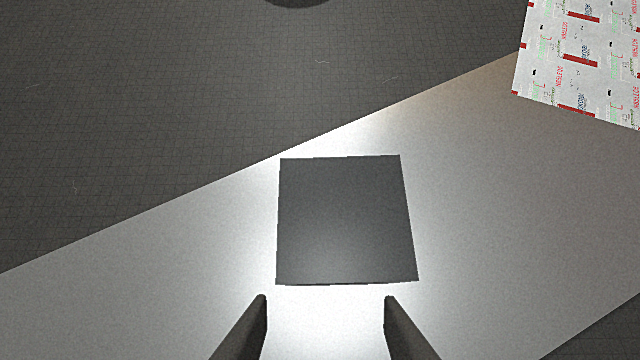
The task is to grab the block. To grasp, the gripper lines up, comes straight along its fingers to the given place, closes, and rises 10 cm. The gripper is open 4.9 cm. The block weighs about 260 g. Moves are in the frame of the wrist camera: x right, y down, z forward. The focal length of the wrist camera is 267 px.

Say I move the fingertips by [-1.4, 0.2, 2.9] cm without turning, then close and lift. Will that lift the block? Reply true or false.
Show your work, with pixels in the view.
Open fingertips: [250, 288] and [343, 289]
Their height above the table: 4.9 cm
Way in: a finger hits the block at [347, 283].
Answer: false

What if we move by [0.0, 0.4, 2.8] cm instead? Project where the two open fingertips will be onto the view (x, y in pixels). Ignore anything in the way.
[277, 294] and [370, 295]

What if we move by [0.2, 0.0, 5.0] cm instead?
[285, 272] and [366, 272]

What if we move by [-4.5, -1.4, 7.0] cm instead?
[222, 241] and [293, 241]

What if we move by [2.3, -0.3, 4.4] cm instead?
[321, 269] and [405, 269]
